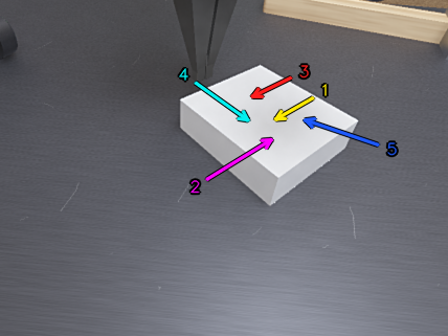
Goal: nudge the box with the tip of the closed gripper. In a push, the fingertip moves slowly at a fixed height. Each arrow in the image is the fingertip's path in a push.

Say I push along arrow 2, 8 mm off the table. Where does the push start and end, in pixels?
From (207, 179) to (271, 139)

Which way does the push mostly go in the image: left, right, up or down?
right

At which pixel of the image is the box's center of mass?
(264, 124)

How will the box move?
It slides, and turns counterclockwise by about 15° (seen from above).
